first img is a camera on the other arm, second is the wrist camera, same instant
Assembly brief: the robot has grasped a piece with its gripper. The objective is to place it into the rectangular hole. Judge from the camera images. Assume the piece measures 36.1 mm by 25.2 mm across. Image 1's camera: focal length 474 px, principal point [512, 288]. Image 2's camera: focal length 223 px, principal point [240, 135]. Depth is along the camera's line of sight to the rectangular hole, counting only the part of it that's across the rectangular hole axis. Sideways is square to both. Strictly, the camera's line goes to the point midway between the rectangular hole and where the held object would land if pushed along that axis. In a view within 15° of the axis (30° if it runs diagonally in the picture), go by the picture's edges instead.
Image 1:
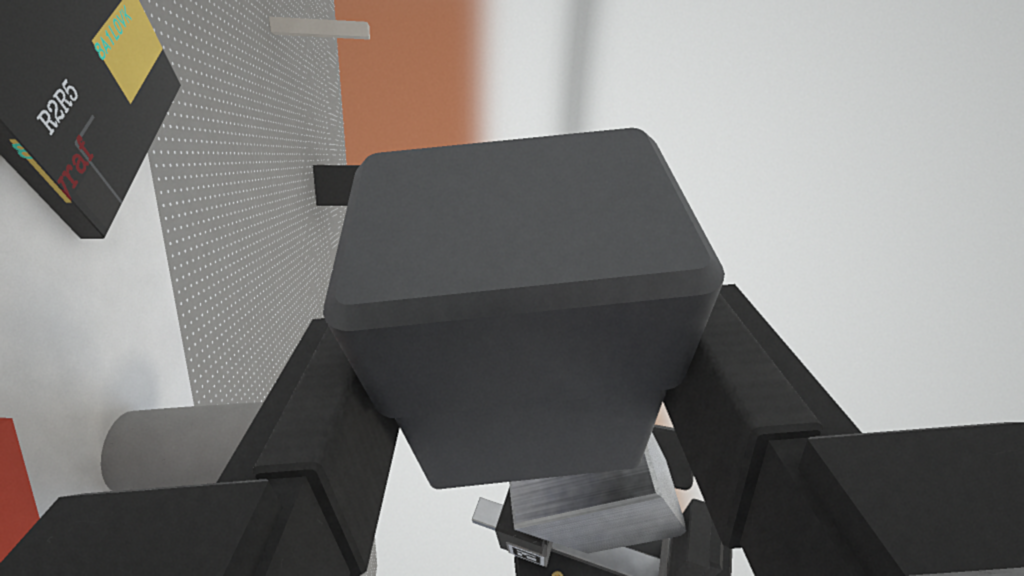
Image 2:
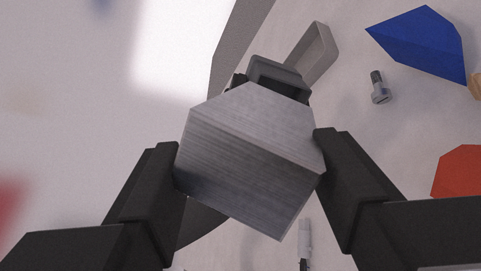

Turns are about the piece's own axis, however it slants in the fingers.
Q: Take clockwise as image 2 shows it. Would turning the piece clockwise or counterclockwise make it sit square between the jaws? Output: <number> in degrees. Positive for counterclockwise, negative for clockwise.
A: 26
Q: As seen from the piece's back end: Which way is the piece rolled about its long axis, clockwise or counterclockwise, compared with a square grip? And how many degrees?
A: Clockwise, 26°
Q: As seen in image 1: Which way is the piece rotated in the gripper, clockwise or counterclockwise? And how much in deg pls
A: Counterclockwise, 26°
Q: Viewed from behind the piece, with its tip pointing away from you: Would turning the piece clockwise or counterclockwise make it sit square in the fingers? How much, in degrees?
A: Counterclockwise, 26°
